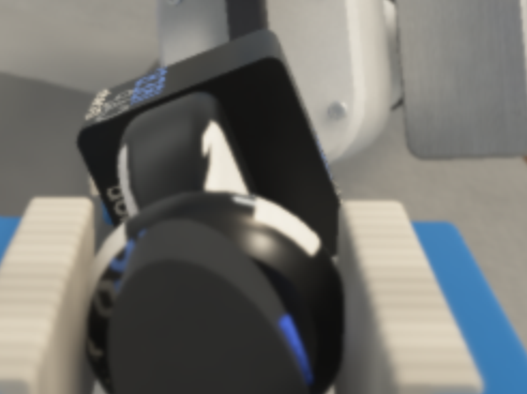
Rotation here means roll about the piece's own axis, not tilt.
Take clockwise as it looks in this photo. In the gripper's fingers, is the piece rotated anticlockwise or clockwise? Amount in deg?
Anticlockwise, 22.7°

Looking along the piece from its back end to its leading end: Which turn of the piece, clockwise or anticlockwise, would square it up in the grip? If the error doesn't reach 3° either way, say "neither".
Clockwise

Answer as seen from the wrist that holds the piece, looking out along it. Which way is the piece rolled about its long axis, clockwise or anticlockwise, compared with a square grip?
Anticlockwise

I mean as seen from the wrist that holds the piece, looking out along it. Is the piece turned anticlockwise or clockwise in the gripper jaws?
Anticlockwise
